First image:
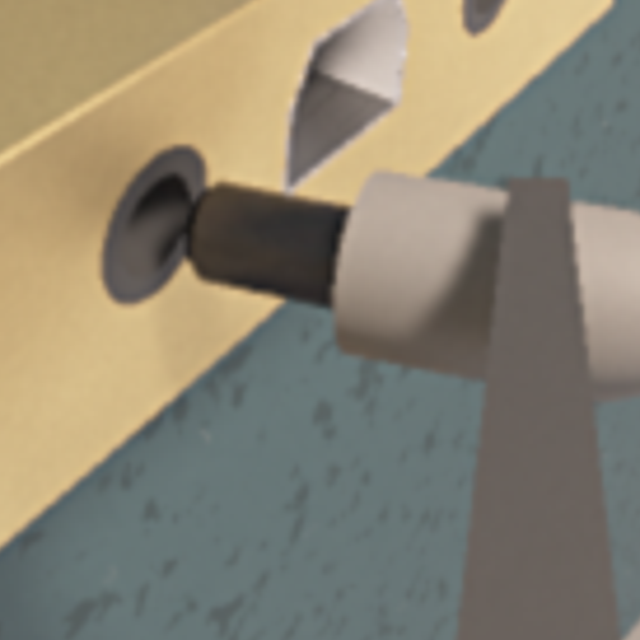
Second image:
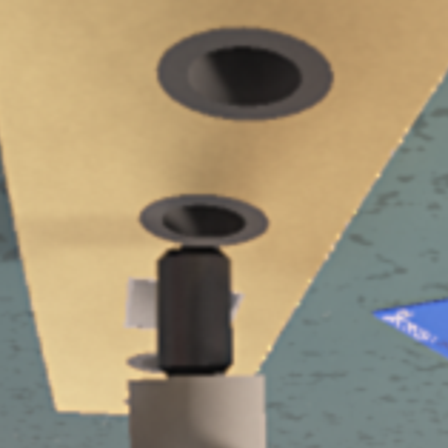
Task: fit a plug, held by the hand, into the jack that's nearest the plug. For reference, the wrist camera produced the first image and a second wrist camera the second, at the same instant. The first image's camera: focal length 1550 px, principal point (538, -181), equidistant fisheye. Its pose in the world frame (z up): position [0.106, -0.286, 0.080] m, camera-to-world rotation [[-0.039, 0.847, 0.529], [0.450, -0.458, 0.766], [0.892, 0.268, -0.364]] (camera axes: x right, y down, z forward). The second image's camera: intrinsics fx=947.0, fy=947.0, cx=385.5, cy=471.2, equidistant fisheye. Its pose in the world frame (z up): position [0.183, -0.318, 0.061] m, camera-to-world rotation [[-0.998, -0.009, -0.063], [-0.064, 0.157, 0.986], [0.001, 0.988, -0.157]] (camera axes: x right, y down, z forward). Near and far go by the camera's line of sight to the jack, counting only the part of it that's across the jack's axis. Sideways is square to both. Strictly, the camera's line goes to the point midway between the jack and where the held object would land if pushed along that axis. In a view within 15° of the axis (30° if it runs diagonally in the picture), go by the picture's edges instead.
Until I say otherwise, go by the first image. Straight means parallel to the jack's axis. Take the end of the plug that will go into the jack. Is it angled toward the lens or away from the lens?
Toward the lens

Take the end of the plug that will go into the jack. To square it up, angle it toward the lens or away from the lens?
Away from the lens

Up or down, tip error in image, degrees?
Down 13°

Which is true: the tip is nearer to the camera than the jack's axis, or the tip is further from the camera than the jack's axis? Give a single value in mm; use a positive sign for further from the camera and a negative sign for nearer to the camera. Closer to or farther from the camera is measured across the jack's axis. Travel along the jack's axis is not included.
3
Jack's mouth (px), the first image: (156, 226)
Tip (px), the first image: (198, 228)
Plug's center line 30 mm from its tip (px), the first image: (566, 298)
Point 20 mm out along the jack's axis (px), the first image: (371, 327)
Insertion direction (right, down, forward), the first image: [-0.89, -0.27, 0.36]
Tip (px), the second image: (193, 249)
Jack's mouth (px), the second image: (204, 221)
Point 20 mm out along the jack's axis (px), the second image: (194, 403)
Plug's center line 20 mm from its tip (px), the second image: (197, 433)
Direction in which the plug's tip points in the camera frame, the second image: [-0.02, -1.00, -0.09]
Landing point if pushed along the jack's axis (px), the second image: (194, 231)
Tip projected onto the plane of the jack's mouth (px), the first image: (177, 217)

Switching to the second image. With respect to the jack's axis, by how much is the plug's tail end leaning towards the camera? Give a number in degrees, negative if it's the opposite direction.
-14

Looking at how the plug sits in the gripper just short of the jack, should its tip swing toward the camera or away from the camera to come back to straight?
Its tip should swing 14° away from the camera.
